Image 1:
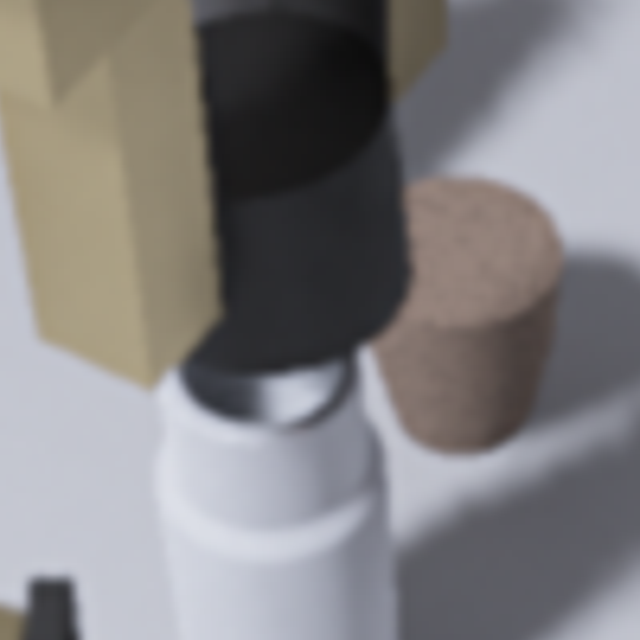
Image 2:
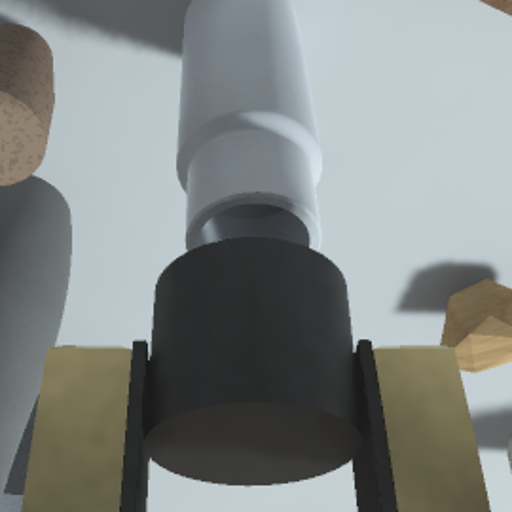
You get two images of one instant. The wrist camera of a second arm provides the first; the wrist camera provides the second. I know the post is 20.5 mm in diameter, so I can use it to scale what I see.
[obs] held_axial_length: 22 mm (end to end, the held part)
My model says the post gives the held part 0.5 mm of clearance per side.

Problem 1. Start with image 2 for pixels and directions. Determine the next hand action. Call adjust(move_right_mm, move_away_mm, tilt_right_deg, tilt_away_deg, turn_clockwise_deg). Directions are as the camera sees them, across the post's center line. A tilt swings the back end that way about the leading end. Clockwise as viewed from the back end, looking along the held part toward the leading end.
adjust(0.8, 2.7, 1, -4, 0)
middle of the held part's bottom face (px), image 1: [278, 280]
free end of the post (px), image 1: [259, 360]
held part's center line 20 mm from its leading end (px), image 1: [251, 122]
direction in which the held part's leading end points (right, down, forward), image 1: [0.11, 0.70, 0.70]
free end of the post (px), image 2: [253, 244]
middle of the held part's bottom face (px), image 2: [251, 296]
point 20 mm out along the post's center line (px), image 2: [259, 355]
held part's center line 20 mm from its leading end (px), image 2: [253, 432]
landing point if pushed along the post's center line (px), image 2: [248, 231]
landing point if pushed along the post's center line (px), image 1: [287, 363]
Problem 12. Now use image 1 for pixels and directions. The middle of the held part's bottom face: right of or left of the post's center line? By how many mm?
right, 2.7 mm
